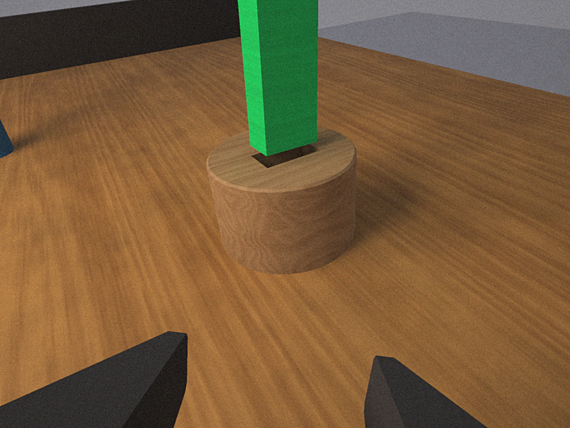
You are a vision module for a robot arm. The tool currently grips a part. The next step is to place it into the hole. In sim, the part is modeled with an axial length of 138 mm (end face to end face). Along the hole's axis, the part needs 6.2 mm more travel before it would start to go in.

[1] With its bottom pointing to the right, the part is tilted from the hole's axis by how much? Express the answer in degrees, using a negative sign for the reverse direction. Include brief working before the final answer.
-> Bottom at [283, 143]
50 mm back along its center line: [280, 62]
If it were straight, that would be at [277, 63]
The difference has a component of 3.6 px to the right
At about 1.73 px/mm, that's 3.6 / 1.73 = 2.1 mm
Its upper end leans asin(2.1 / 50) = 2° that way, so its bottom points to the left
=> -2
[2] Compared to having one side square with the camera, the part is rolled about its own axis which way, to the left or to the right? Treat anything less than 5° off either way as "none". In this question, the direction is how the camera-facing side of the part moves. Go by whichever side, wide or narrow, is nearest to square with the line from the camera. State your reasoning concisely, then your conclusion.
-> Across its bottom, its midline runs from [258, 150] to [307, 136]
Square to the camera, that would run from [254, 144] to [313, 142]
So it's rolled about 31° to the right
=> Right
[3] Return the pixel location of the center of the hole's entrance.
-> [285, 152]
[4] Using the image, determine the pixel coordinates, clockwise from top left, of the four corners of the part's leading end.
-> [250, 145], [298, 132], [316, 141], [266, 156]
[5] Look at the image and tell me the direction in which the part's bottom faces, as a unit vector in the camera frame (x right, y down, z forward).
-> [0.03, 0.84, 0.54]
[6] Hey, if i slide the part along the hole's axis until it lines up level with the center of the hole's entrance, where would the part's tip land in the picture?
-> [284, 152]
